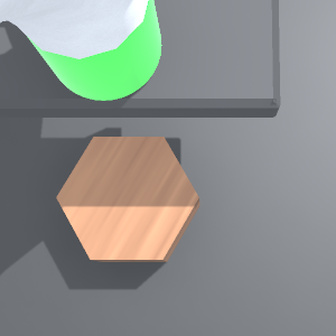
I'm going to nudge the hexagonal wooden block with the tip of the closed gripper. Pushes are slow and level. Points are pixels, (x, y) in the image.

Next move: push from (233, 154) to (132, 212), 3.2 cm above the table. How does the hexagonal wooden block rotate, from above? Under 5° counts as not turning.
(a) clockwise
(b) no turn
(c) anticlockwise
a
